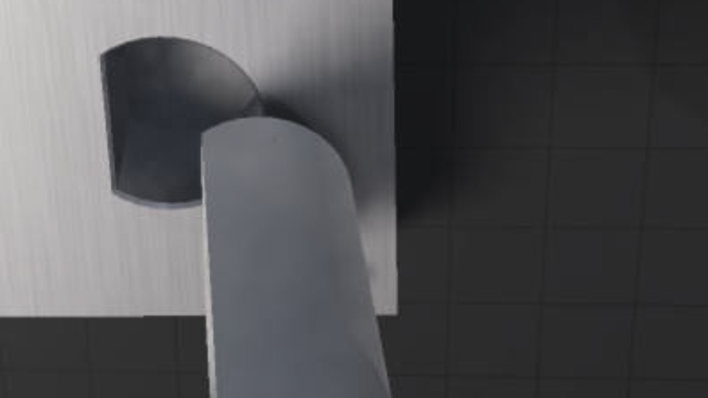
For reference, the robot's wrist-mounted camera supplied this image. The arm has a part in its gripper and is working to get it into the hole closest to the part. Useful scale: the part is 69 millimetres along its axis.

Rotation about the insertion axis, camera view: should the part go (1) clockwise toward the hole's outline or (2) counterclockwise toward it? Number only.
2
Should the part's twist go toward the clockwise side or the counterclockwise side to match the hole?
counterclockwise
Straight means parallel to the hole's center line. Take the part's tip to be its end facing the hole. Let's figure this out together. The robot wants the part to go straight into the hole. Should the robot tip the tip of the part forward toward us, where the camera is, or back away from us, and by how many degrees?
Forward toward us, 1.8 degrees.
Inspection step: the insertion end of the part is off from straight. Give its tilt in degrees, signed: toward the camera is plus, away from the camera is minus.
-1.8°
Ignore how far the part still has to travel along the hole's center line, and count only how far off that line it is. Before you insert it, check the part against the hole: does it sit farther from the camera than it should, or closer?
Farther
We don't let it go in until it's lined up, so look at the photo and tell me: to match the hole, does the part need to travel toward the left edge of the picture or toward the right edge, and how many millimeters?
Toward the left edge, 11.2 mm
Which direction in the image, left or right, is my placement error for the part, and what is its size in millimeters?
Right, 11.2 mm
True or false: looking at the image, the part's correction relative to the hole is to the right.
False
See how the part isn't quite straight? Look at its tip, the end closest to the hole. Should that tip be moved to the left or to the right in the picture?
Right
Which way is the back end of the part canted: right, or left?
It's canted right.
